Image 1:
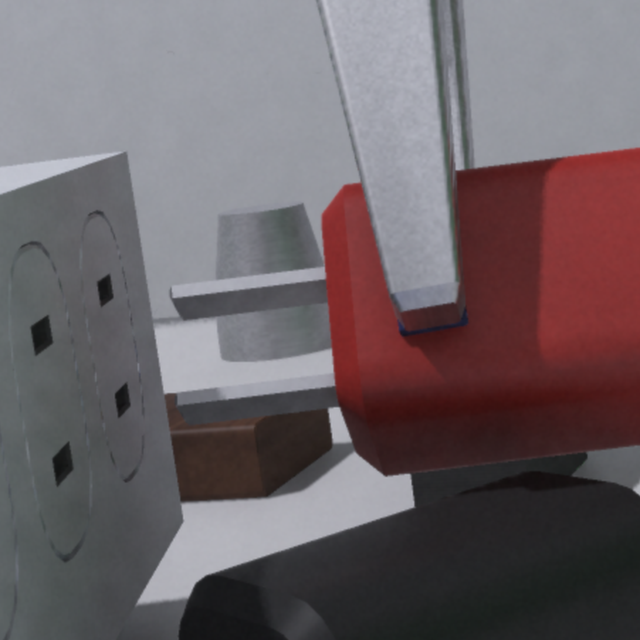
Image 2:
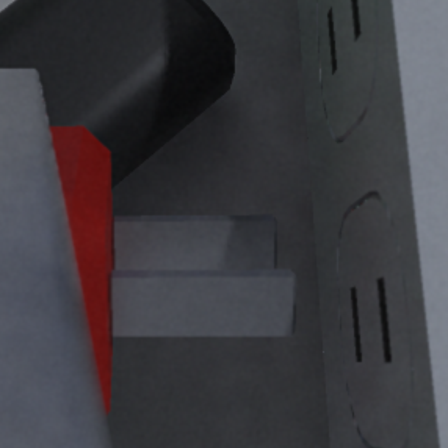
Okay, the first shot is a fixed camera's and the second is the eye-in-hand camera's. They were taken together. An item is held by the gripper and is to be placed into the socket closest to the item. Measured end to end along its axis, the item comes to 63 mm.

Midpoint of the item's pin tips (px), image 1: (177, 356)
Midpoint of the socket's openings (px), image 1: (114, 345)
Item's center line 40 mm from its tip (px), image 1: (537, 311)
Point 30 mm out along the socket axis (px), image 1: (377, 312)
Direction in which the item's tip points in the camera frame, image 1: [-0.99, 0.12, 0.02]
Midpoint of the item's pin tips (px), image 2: (285, 271)
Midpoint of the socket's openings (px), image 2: (369, 322)
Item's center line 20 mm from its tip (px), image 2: (91, 272)
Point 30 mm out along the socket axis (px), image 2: (69, 322)
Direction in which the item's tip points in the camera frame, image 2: [1.00, -0.02, -0.05]
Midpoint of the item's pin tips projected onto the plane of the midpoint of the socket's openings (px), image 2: (361, 271)
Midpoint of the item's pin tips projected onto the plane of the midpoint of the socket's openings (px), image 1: (107, 364)
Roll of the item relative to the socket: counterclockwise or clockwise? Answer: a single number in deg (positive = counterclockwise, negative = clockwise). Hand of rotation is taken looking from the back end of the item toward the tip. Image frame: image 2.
-32.1
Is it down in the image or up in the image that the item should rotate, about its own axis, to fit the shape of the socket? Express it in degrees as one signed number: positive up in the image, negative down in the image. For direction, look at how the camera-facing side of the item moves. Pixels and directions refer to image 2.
+32.1
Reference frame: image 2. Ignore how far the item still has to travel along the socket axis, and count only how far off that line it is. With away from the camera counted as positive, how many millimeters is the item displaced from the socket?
1.6 mm
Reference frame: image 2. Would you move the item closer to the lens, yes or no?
Yes
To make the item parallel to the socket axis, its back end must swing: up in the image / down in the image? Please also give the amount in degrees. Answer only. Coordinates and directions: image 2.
0.0 deg
